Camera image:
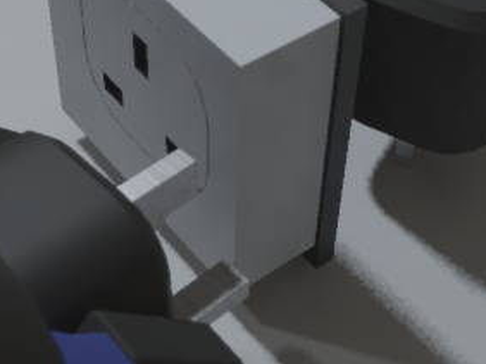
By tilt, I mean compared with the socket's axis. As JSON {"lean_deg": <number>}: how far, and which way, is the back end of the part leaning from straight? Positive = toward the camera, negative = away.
{"lean_deg": 3}

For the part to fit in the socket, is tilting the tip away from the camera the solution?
No

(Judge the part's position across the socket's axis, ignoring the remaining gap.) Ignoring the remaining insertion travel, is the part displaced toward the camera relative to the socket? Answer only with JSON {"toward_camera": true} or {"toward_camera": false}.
{"toward_camera": true}

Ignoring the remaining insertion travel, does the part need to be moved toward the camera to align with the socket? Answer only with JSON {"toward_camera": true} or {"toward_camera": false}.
{"toward_camera": false}

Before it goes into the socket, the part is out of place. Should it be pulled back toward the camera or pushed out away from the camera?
Pushed out

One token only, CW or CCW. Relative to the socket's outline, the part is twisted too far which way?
CCW

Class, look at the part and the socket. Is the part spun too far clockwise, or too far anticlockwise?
anticlockwise

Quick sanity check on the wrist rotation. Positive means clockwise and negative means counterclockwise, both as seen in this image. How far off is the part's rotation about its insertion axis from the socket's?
-3°

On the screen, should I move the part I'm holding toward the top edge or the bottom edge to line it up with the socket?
top

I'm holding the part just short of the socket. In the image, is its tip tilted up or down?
Up
